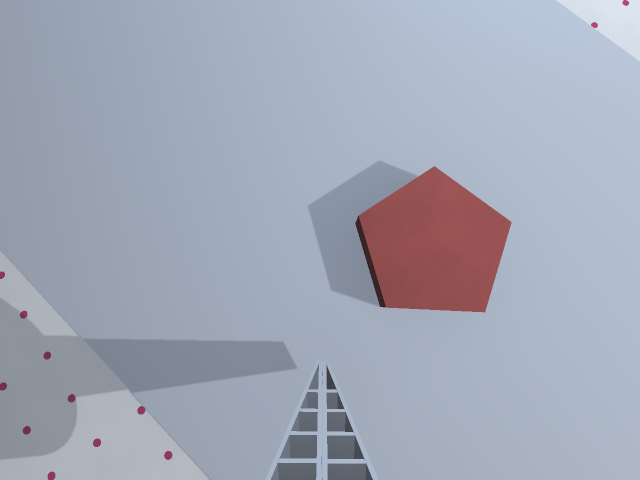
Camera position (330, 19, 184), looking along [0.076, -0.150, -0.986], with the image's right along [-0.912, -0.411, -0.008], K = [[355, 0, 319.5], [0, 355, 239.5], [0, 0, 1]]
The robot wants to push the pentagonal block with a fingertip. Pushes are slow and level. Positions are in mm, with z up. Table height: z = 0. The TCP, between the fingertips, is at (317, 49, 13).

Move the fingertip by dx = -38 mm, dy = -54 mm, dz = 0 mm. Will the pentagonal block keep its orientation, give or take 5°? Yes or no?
No

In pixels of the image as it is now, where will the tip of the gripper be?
(442, 297)

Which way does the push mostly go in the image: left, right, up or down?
right
